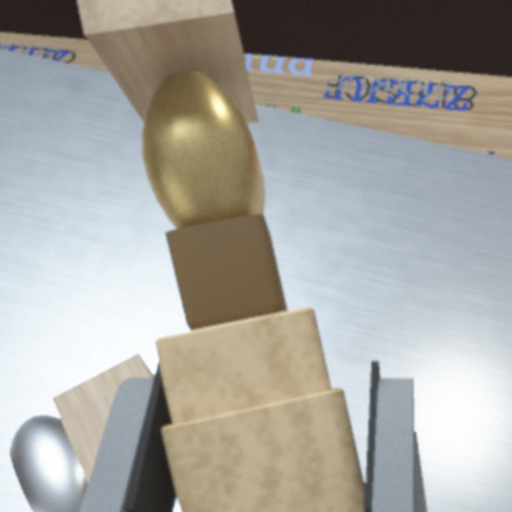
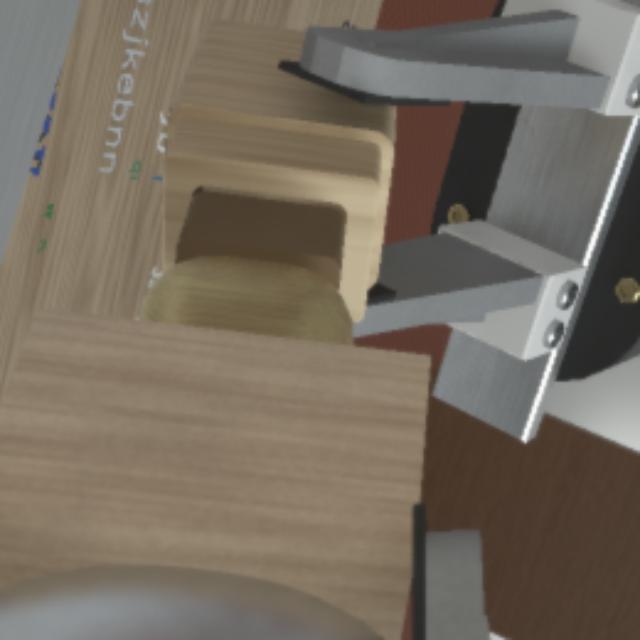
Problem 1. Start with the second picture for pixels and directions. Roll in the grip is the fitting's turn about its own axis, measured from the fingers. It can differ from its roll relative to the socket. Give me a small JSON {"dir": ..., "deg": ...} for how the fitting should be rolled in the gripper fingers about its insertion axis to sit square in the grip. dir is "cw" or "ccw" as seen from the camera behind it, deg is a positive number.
{"dir": "ccw", "deg": 9}
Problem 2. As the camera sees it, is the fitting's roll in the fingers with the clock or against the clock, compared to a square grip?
with the clock
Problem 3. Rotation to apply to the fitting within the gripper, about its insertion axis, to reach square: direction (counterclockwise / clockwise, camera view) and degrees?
counterclockwise, 9°
